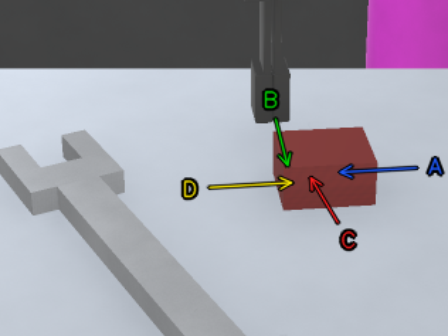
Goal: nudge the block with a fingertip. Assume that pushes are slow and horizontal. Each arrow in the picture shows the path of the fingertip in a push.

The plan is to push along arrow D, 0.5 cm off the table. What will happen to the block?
It slides along with almost no turn.
